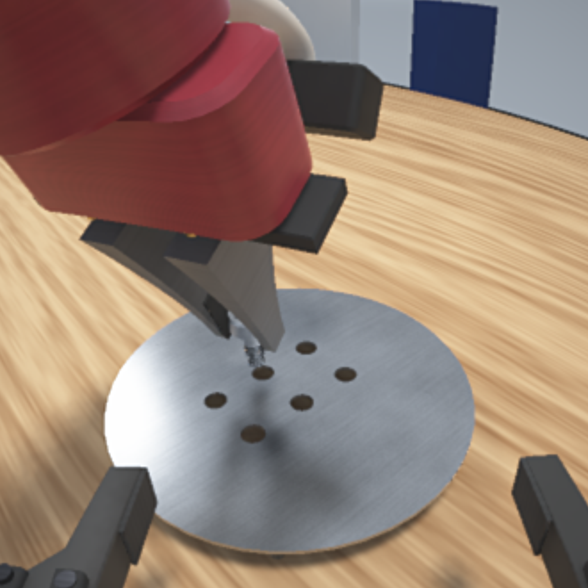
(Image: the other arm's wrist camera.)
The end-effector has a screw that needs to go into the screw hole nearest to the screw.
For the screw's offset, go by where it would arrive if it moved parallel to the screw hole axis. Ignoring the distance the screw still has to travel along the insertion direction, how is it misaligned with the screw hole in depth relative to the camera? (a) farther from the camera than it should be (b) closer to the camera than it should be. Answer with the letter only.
b
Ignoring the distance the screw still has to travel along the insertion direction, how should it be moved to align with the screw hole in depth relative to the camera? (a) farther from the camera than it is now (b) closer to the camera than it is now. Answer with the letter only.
a
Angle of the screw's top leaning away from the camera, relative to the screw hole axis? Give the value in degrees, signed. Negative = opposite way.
-9.9
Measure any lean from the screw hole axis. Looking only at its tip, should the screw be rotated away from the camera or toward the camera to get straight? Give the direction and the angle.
Toward the camera, 9.9°
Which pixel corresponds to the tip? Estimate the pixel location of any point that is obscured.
[255, 360]
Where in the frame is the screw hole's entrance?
[262, 372]
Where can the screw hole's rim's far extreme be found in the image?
[262, 365]
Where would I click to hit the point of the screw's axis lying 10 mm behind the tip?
[252, 344]
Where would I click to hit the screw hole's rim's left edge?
[251, 374]
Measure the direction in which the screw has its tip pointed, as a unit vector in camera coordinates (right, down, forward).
[0.04, 0.62, 0.79]
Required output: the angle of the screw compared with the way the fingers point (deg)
15.2
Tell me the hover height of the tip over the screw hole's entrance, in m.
0.009
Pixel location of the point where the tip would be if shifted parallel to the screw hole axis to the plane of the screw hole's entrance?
[257, 377]
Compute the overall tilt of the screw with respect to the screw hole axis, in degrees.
10.5
